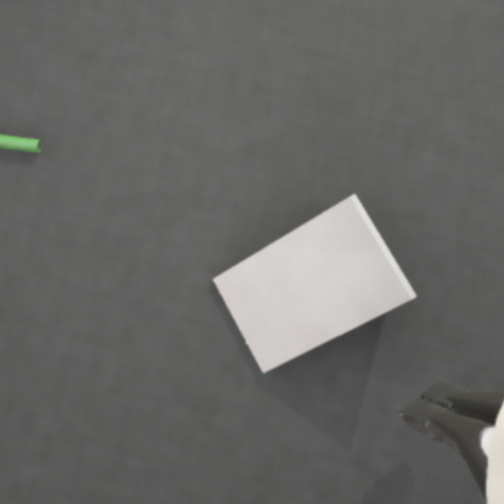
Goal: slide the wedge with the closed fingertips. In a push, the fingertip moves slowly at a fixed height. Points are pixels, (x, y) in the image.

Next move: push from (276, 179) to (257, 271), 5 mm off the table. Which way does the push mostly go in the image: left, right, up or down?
down

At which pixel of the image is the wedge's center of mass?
(323, 278)

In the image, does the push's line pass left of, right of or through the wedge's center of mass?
Left of it

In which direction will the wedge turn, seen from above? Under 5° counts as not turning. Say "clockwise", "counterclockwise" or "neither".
counterclockwise
